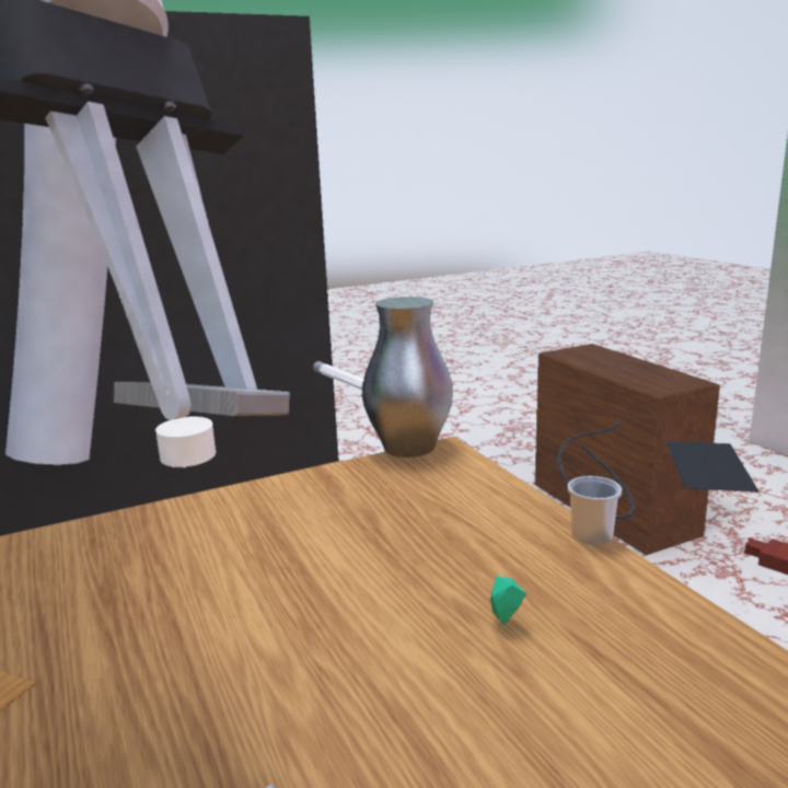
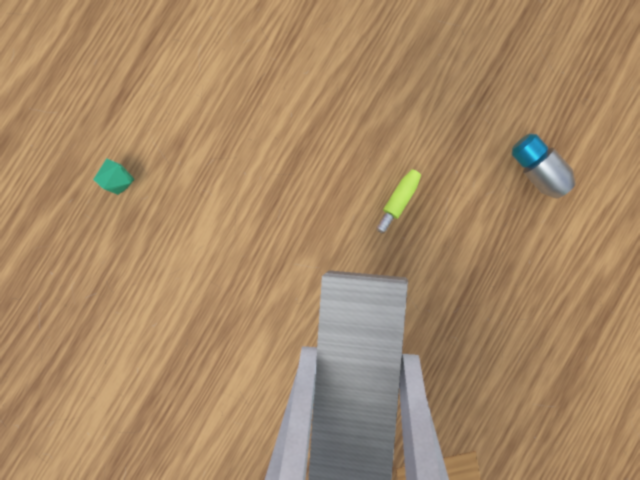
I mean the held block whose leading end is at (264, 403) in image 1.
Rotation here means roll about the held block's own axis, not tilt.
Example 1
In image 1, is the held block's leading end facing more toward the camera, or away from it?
toward

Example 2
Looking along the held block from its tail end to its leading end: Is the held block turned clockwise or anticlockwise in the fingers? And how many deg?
anticlockwise, 8.0°
